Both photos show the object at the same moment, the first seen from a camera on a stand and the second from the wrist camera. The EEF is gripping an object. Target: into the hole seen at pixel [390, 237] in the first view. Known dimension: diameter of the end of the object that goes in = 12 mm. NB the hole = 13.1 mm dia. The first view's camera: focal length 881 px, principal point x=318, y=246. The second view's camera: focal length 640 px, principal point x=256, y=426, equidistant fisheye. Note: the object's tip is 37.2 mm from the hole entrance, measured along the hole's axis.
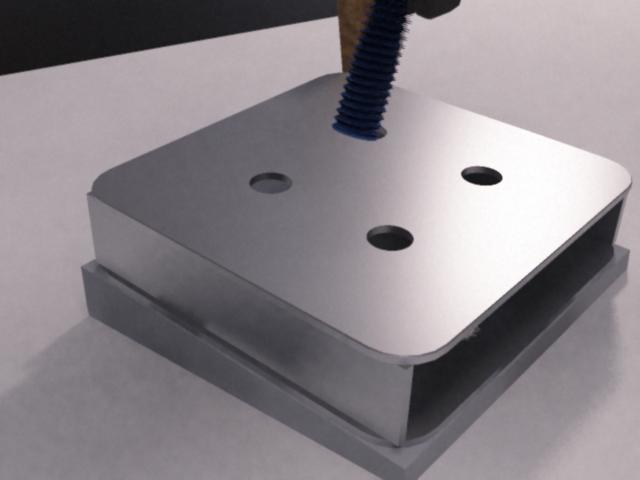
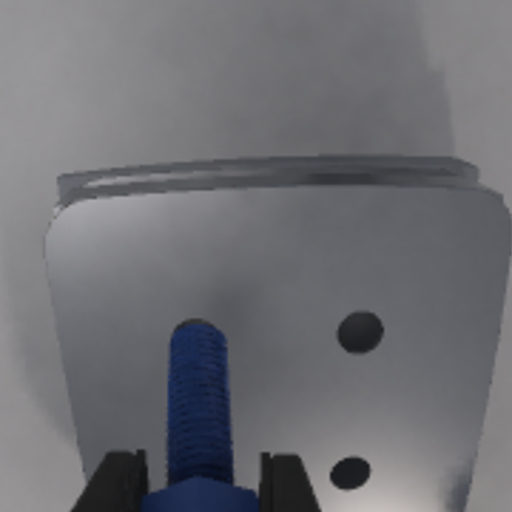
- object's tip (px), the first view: x=354, y=133
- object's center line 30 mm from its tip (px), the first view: x=390, y=9
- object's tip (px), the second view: x=198, y=343
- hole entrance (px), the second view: x=195, y=341
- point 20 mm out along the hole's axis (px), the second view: x=195, y=376
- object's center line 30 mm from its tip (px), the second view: x=200, y=466
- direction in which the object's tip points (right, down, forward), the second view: [-0.07, -0.80, 0.60]
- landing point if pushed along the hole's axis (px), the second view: x=197, y=282
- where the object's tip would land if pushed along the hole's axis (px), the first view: x=347, y=260
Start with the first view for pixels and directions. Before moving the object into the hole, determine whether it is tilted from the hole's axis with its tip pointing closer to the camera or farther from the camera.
closer
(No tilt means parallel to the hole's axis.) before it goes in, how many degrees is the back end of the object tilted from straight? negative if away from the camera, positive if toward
-16°
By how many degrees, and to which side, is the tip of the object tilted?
13° to the left
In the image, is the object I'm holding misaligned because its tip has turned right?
No
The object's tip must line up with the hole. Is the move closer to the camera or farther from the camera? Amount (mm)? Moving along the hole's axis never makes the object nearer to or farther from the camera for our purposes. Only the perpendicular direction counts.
farther, 12.6 mm
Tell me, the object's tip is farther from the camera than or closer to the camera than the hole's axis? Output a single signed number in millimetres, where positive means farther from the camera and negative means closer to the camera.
-12.6
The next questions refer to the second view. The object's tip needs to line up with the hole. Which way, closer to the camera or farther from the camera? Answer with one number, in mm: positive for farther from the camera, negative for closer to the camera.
16.7
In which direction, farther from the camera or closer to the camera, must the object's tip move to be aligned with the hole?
farther
